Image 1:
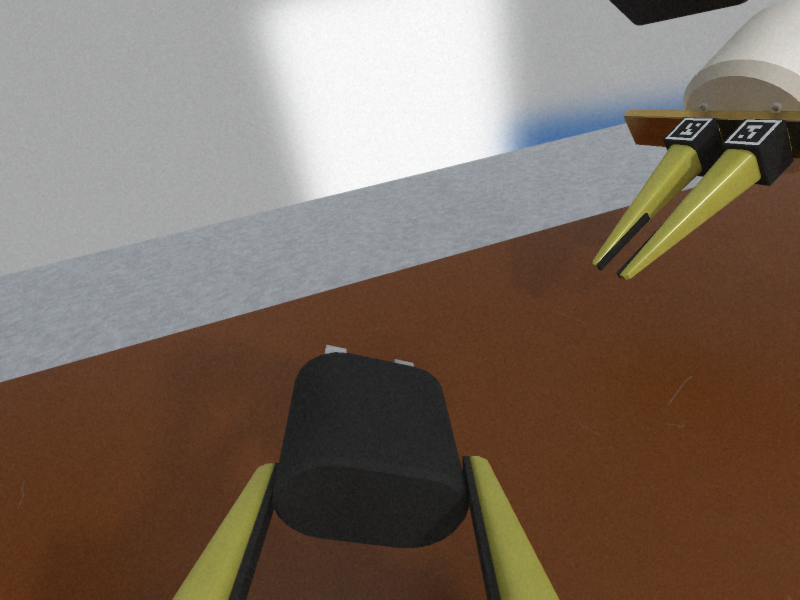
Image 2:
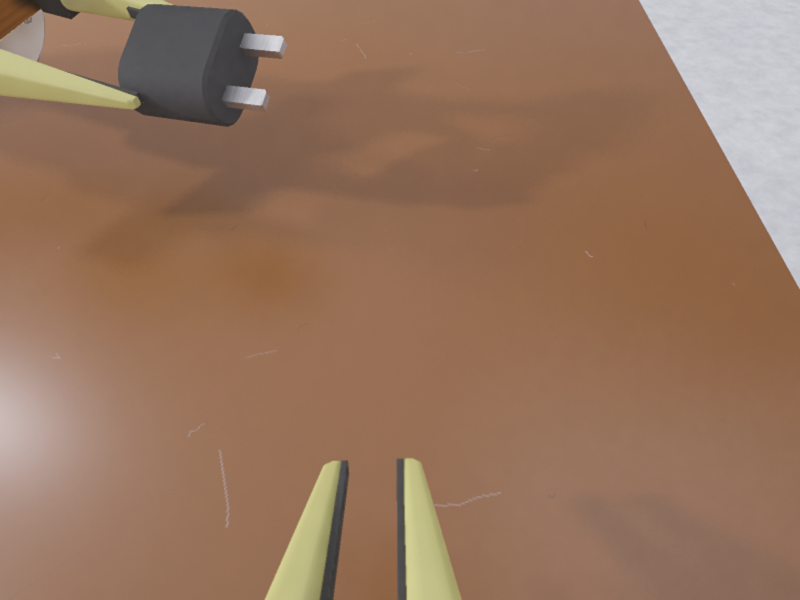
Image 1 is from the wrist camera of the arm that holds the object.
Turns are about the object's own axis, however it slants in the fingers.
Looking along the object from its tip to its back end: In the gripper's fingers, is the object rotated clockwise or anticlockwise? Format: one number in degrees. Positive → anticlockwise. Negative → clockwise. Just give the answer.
19
